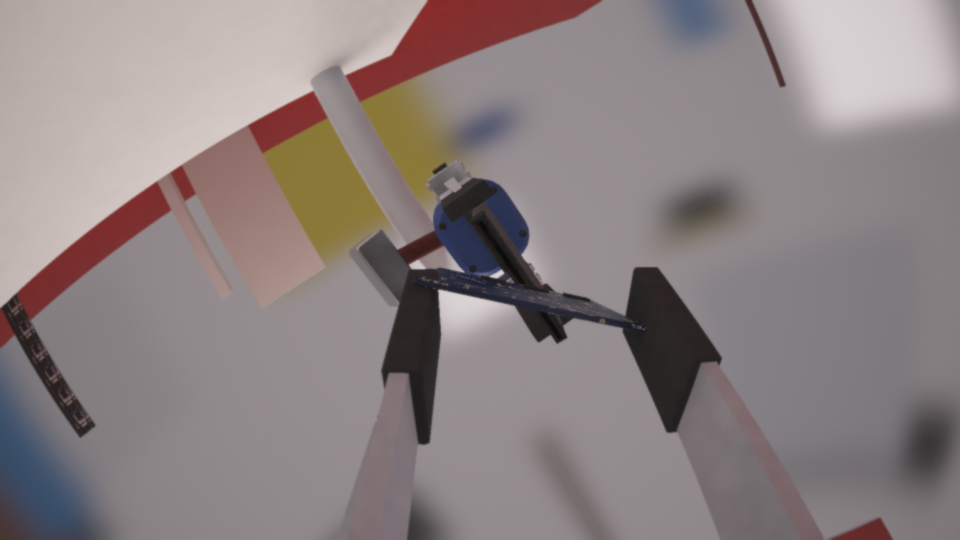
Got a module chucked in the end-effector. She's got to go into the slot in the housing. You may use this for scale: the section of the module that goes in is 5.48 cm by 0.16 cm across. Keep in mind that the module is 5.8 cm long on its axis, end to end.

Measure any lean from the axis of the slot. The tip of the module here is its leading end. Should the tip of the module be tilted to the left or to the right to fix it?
The tip should be tilted to the right.
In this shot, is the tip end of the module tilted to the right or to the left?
It's tilted to the left.
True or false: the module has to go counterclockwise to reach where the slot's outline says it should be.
False.
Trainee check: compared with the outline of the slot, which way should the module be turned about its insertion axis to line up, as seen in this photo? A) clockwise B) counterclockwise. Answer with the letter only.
A
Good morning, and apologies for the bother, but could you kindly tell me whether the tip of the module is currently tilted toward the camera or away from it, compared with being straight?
Away
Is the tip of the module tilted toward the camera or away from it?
away
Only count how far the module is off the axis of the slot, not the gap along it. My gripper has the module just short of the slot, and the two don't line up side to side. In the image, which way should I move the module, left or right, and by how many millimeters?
Right, 2.7 mm
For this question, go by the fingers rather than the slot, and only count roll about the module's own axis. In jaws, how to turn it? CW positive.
-13°
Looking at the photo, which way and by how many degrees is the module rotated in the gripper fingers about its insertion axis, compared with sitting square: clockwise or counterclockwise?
clockwise, 13°
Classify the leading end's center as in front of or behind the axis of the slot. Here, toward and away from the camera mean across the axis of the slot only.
In front
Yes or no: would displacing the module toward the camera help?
No
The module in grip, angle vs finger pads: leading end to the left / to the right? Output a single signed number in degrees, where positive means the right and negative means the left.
1
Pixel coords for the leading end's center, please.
(515,285)
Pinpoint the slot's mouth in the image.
(522,283)
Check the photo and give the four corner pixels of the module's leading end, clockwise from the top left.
(441,267), (587,298), (586,303), (441,272)
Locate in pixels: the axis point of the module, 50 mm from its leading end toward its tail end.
(529,302)
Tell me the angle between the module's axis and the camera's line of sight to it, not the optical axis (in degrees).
6°
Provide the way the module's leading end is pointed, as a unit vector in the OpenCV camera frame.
[0.01, -0.04, 1.00]
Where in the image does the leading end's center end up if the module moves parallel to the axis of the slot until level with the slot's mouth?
(514,281)
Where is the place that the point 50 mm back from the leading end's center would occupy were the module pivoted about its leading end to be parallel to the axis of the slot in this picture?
(529,355)
